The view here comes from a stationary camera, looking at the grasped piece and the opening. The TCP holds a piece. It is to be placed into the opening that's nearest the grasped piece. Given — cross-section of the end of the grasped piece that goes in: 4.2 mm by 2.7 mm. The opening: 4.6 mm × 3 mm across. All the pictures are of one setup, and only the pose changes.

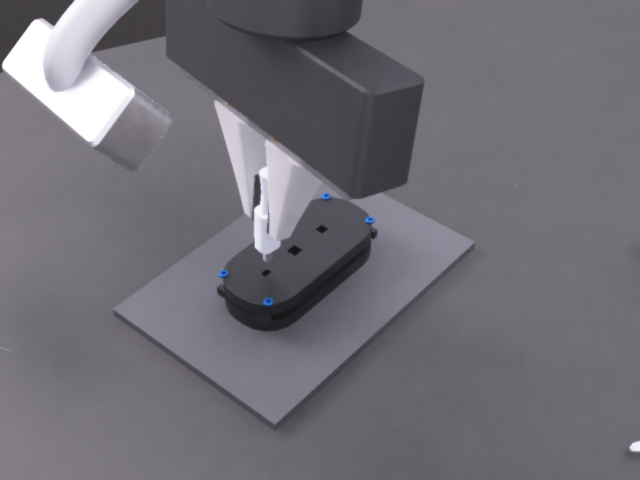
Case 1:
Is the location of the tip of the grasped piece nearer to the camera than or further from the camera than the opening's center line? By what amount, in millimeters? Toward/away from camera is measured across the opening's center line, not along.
3 mm further

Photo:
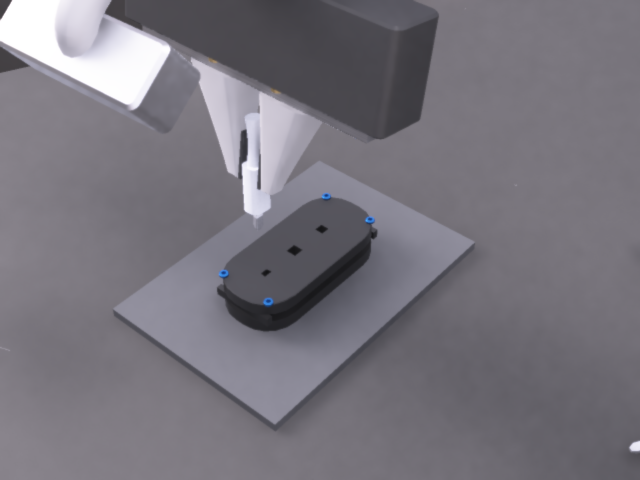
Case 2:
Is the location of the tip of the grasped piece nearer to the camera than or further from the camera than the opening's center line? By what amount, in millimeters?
2 mm further

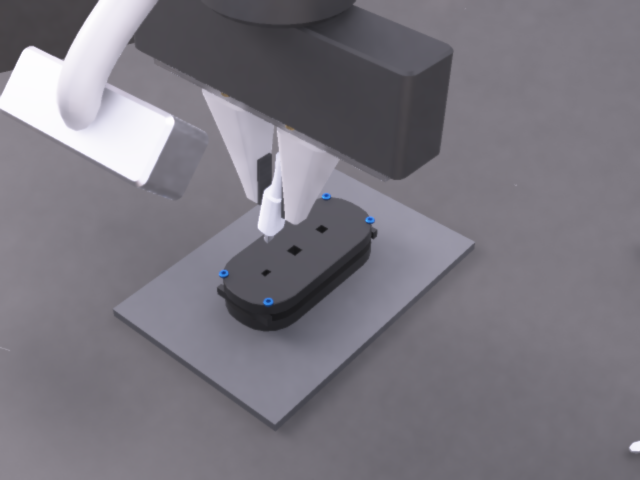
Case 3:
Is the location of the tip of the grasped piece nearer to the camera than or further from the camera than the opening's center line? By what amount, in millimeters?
2 mm nearer

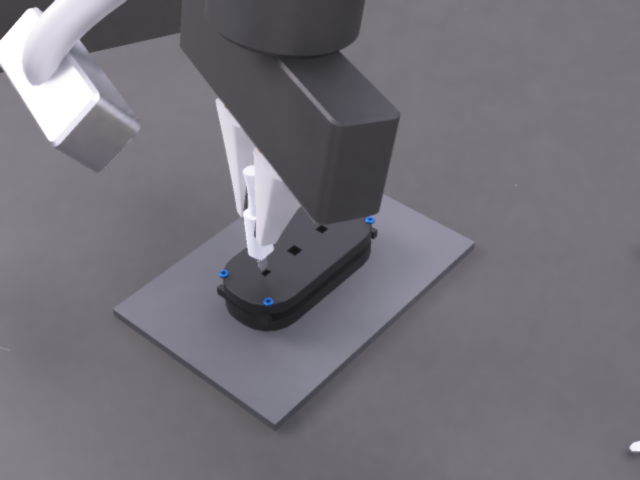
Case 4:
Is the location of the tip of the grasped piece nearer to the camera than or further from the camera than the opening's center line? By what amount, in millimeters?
1 mm nearer

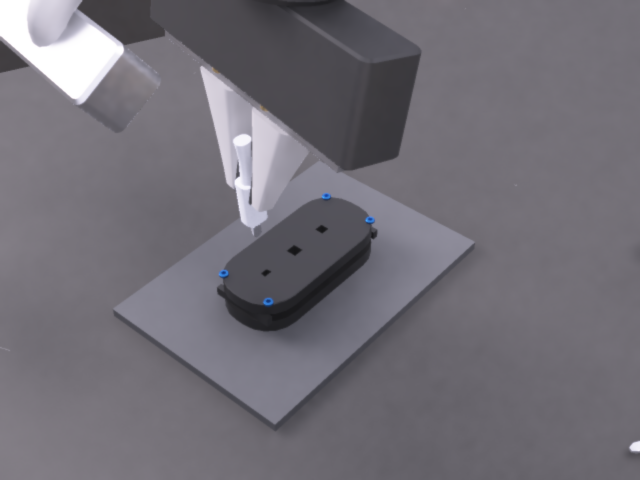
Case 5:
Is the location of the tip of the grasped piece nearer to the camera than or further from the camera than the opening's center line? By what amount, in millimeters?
3 mm further

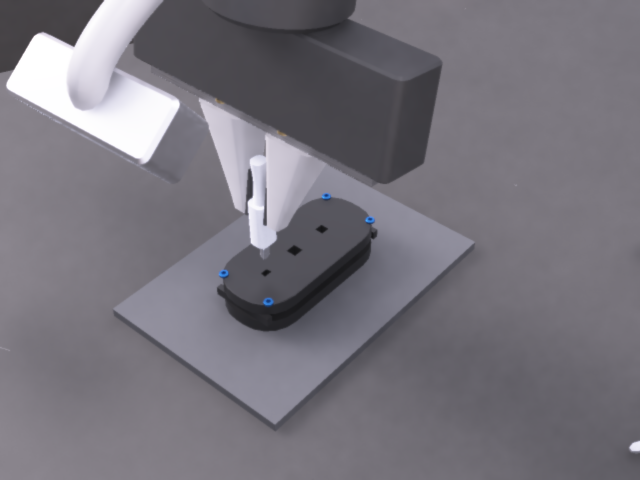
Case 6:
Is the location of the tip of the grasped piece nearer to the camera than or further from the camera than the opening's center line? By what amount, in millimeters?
0 mm

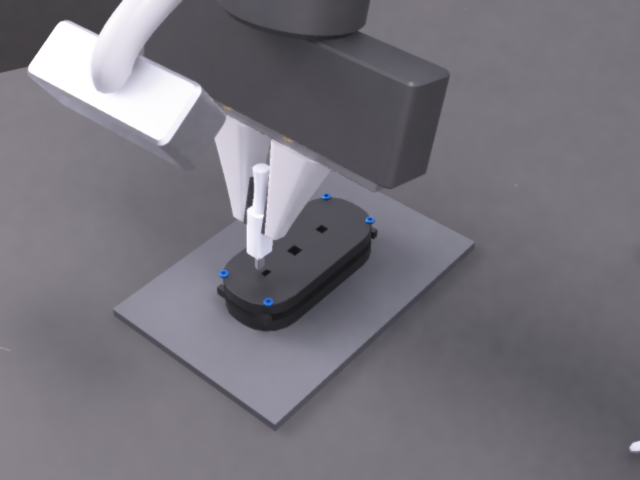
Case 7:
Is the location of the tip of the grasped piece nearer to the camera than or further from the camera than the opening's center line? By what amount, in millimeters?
1 mm further

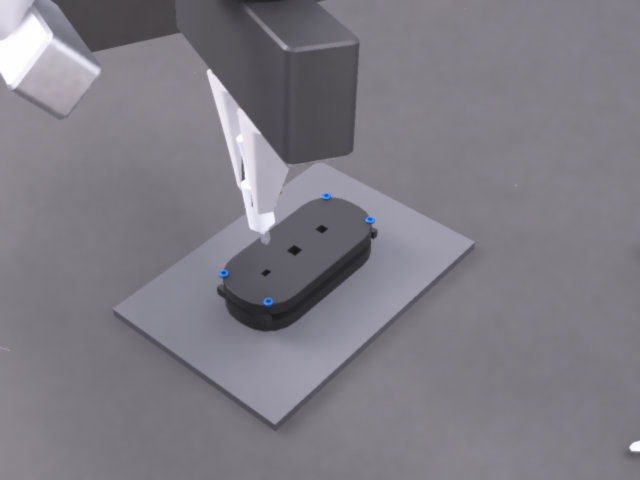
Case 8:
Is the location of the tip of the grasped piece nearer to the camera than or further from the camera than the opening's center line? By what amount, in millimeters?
0 mm
